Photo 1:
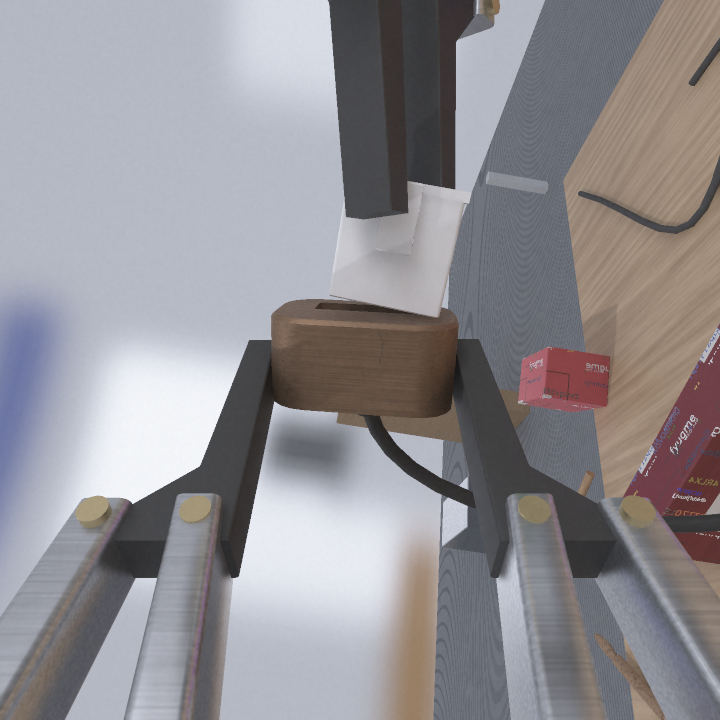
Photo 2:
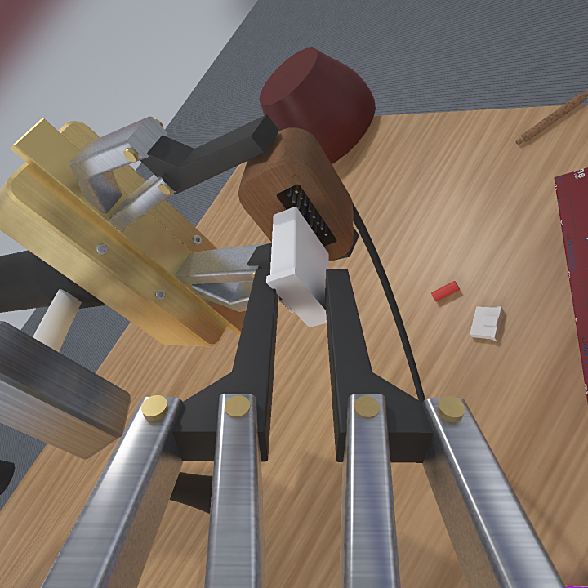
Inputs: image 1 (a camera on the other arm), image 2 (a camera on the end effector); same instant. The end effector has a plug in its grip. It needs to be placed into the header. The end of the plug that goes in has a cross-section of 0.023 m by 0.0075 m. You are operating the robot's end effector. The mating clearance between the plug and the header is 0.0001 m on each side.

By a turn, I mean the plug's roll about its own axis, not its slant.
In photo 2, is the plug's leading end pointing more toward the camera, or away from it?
Away
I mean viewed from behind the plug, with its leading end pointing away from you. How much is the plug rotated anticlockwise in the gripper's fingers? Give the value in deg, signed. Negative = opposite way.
26.6
